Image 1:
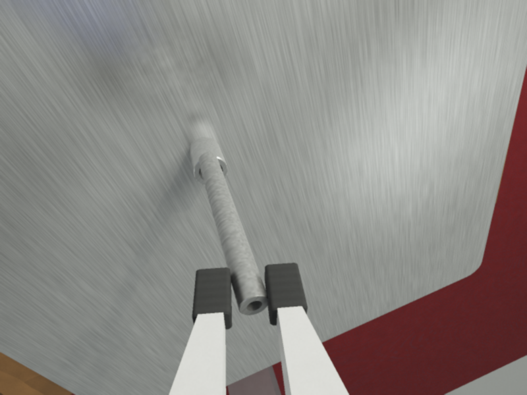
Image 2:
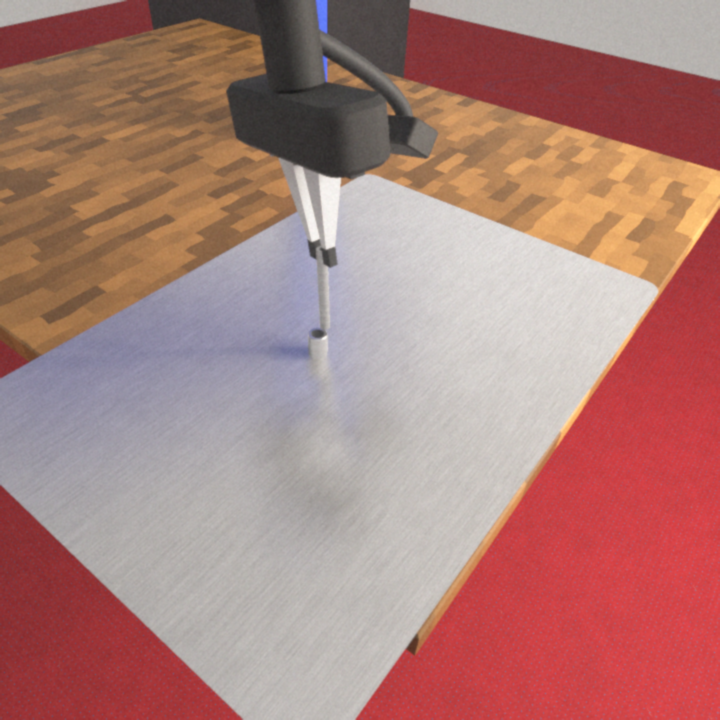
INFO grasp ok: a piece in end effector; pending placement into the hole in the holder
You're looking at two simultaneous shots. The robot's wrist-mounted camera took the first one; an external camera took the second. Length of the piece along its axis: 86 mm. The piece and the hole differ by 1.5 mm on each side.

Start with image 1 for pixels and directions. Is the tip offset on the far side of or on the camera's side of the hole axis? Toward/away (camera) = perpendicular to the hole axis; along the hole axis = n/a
camera's side

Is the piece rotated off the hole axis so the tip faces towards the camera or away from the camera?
towards

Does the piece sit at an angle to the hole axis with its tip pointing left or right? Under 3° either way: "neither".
neither
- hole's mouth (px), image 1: (211, 171)
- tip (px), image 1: (208, 160)
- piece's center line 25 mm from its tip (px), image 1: (217, 189)
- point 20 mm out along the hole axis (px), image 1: (217, 192)
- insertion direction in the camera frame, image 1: [-0.28, -0.55, 0.79]
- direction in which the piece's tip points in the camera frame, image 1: [-0.29, -0.59, 0.76]
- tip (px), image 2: (324, 326)
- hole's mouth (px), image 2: (317, 333)
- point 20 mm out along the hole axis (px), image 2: (317, 316)
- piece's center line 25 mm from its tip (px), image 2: (324, 305)
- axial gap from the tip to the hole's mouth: 4 mm
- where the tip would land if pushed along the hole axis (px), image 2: (324, 329)
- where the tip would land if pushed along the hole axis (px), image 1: (207, 157)

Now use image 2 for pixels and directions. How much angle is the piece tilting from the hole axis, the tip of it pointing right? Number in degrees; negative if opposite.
2.0
